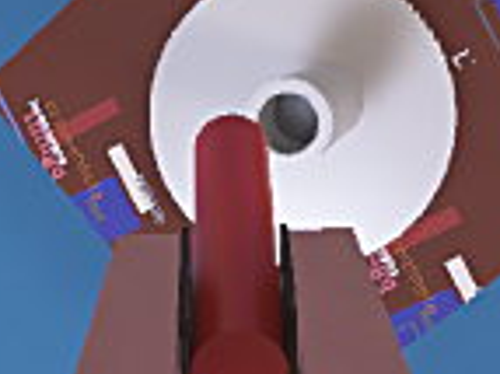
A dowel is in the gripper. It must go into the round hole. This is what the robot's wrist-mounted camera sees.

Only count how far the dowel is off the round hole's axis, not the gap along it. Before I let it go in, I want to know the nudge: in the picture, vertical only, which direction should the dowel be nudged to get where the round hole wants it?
Down
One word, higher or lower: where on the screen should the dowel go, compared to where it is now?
lower
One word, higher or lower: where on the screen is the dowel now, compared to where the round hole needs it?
higher
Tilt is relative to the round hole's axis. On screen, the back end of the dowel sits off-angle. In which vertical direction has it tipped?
Down
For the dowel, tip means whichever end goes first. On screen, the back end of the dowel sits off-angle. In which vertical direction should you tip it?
Up
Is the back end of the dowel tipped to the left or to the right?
right
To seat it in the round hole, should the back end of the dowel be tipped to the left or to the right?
left
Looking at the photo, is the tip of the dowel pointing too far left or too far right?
It's pointing too far left.
